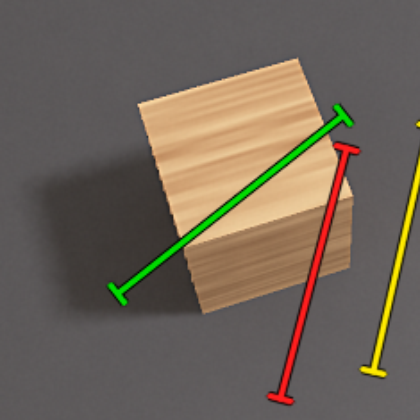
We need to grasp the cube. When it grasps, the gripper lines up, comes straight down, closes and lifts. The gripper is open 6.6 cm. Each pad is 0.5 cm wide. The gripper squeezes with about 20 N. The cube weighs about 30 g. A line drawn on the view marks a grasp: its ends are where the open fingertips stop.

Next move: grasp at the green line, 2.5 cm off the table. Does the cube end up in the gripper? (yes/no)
yes
